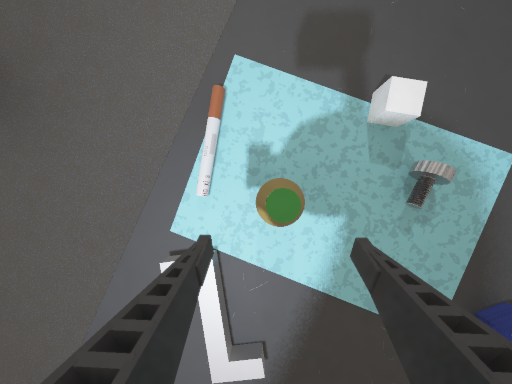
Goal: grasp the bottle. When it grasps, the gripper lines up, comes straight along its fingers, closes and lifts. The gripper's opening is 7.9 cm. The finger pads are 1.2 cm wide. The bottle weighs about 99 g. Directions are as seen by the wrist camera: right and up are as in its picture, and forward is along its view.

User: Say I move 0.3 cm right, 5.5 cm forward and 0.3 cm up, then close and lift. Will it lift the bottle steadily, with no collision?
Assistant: No.

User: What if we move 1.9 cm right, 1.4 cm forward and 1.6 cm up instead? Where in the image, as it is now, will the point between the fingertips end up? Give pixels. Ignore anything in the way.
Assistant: (307, 215)

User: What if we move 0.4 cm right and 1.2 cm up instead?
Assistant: (288, 223)

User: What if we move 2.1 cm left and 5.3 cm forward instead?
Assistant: (248, 227)

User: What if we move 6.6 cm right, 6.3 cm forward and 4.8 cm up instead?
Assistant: (342, 173)

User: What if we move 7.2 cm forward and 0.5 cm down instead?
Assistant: (270, 228)

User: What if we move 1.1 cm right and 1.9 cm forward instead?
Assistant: (293, 237)

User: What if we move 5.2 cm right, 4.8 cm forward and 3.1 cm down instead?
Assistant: (335, 264)
